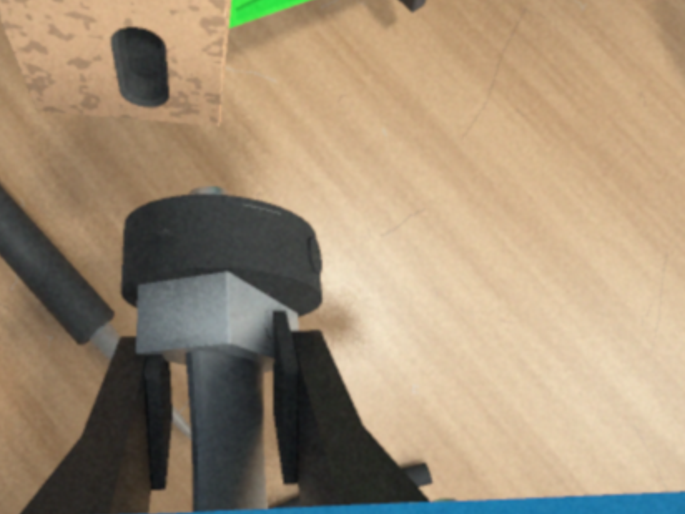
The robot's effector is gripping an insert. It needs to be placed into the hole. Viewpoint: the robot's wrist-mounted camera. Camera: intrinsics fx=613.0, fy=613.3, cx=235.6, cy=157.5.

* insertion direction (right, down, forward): [0.07, -0.86, 0.50]
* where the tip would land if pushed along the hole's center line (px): [231, 112]

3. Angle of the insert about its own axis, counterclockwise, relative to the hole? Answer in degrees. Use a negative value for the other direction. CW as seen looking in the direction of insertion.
26

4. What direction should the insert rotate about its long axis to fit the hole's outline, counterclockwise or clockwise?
clockwise

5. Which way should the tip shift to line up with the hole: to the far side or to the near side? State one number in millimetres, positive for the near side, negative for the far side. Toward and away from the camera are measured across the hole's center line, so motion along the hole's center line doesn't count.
9.4
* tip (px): [223, 206]
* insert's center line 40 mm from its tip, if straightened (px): [202, 452]
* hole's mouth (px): [141, 70]
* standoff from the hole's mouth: 20.4 mm

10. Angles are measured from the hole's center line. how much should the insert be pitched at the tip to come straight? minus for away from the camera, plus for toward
-3°

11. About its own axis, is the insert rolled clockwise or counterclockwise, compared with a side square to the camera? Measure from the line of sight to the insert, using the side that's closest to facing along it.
counterclockwise
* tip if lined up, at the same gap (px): [123, 169]

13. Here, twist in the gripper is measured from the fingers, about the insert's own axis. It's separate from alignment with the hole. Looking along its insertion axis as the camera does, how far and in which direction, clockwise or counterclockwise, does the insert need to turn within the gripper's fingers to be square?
It needs to turn 24° clockwise in the fingers.

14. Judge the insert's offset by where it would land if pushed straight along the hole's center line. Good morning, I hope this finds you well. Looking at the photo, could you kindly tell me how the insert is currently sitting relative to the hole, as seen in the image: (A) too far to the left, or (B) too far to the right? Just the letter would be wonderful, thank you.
B

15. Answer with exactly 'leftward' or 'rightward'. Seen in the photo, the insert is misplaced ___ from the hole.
rightward
